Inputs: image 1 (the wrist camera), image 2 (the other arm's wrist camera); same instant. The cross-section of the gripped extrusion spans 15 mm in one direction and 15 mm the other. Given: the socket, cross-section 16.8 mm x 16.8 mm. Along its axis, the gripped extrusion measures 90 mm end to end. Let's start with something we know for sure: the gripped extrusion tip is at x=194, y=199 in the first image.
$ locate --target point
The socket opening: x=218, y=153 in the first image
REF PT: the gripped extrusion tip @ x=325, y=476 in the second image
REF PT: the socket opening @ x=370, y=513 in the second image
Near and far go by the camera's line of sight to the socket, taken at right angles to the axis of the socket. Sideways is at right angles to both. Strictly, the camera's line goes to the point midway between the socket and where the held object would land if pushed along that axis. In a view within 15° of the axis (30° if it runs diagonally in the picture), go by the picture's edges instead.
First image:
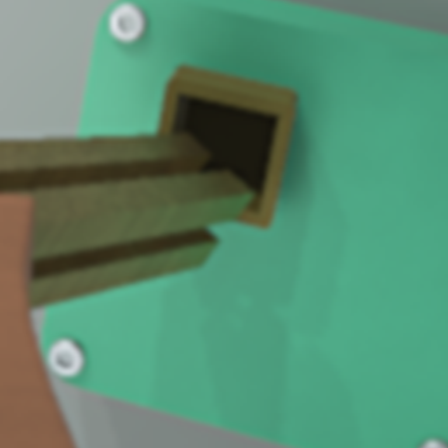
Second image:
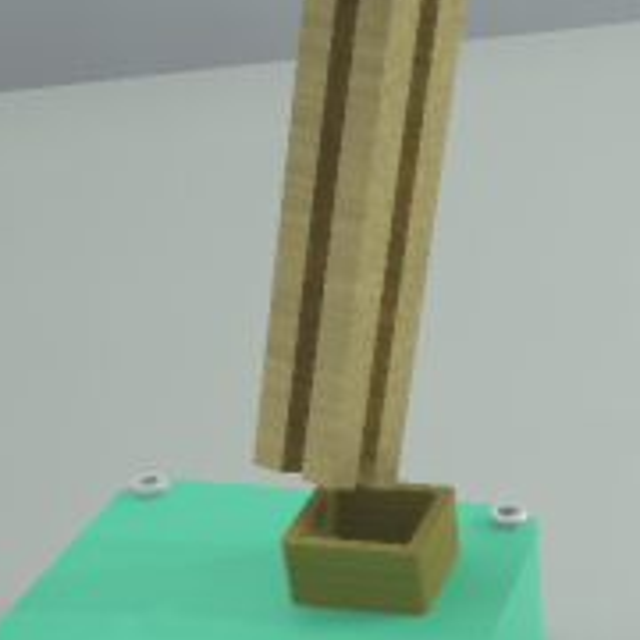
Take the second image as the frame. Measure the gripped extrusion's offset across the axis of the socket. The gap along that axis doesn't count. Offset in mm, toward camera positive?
-4.7 mm
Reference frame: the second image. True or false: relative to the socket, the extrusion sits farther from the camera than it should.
True
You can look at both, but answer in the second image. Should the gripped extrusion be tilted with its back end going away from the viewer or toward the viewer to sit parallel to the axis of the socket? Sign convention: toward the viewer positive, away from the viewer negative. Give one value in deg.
17
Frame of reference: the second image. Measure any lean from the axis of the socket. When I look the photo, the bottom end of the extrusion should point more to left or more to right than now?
right
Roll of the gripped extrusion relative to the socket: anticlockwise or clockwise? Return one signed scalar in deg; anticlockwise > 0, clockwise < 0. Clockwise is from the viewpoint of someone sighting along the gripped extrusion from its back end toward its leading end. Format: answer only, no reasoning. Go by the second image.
-23
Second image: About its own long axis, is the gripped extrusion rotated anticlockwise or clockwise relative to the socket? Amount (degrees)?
Clockwise, 23 degrees
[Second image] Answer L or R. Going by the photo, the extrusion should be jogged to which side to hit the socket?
R
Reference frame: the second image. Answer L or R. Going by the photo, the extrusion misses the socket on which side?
L
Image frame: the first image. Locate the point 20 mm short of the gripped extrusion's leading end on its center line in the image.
x=134, y=207
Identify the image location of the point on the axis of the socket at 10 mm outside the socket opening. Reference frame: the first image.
x=211, y=170
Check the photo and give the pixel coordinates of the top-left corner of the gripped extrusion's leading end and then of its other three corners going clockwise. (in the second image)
x=252, y=464, x=321, y=464, x=396, y=488, x=329, y=489
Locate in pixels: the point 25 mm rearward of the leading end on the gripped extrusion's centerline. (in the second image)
x=347, y=302
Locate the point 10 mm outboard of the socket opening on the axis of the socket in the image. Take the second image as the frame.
x=362, y=451
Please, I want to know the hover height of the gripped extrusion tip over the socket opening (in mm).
4.4 mm
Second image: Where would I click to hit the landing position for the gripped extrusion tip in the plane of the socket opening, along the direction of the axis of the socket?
x=329, y=502
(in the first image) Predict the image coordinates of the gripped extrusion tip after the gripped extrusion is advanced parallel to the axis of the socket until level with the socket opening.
x=197, y=191
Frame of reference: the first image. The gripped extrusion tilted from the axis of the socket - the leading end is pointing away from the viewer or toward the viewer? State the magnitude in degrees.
Away, 4 degrees
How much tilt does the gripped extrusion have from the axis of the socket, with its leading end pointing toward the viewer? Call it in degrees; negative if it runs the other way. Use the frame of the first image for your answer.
-4
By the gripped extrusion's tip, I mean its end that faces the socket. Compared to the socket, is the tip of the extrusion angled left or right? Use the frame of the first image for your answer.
Right.
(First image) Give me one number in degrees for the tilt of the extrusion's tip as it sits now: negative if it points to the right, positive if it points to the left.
-22°
